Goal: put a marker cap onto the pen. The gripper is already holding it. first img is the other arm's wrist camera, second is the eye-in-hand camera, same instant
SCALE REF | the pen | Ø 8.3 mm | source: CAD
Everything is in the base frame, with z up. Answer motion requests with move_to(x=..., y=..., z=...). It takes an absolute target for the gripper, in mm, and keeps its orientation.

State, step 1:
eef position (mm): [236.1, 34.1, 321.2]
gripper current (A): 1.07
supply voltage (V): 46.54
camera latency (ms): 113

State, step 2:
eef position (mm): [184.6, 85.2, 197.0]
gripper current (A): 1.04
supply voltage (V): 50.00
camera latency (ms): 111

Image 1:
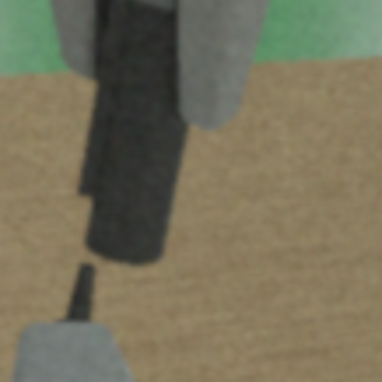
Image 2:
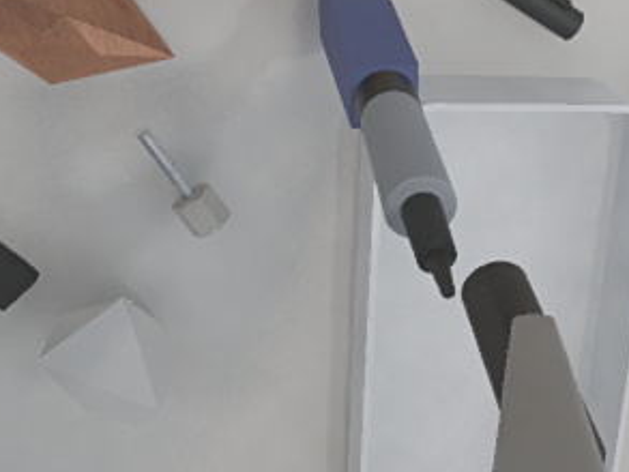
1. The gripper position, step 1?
[236.1, 34.1, 321.2]
